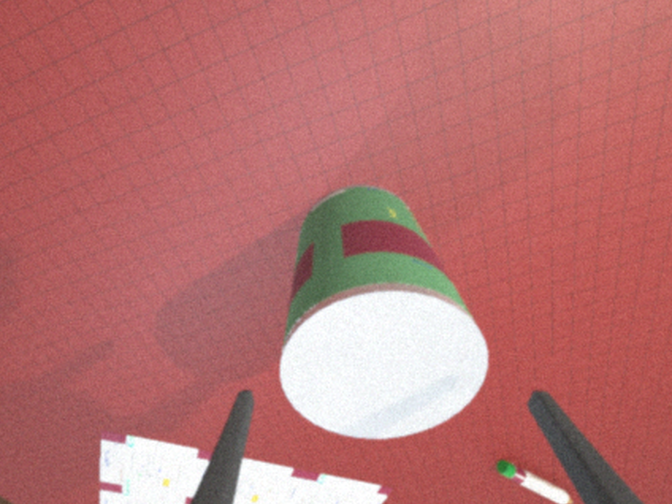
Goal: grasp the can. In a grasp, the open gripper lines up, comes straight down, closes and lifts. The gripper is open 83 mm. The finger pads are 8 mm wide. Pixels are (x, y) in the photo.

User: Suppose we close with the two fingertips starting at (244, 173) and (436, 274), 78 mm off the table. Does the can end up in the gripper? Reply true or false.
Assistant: false
